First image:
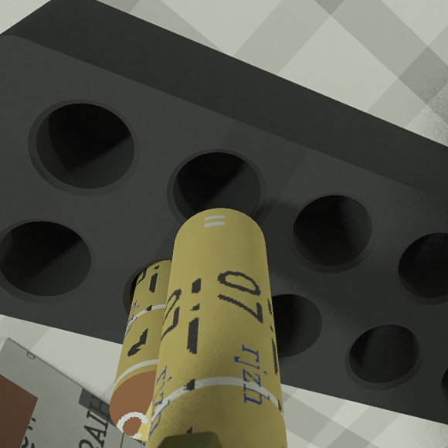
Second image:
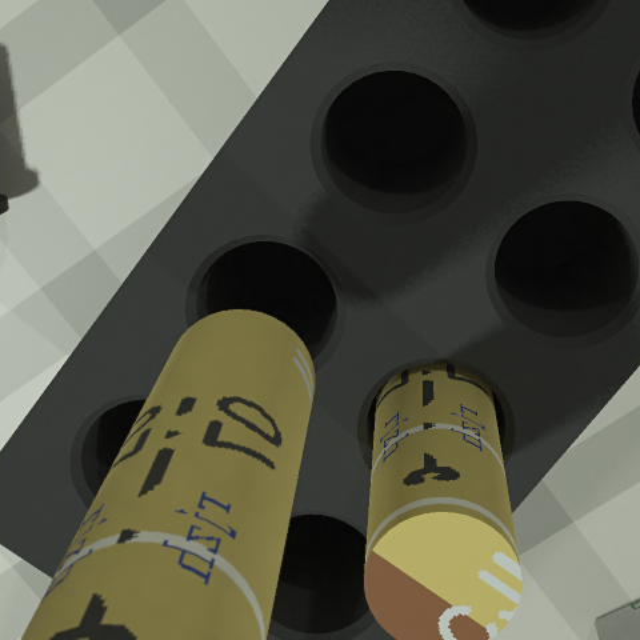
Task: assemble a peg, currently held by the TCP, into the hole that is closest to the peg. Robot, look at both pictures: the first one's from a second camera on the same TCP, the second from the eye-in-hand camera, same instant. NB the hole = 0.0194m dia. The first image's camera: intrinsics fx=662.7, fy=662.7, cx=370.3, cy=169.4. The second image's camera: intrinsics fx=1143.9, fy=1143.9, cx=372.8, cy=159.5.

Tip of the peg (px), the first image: [220, 247]
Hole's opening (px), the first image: [217, 194]
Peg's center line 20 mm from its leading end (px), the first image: [219, 308]
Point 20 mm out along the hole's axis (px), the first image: [216, 237]
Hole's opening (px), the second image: [265, 312]
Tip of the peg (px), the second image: [241, 379]
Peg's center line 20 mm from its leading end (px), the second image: [212, 462]
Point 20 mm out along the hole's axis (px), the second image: [244, 371]
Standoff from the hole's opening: 24.1 mm
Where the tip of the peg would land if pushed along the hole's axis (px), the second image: [267, 306]
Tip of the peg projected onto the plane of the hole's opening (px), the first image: [221, 194]
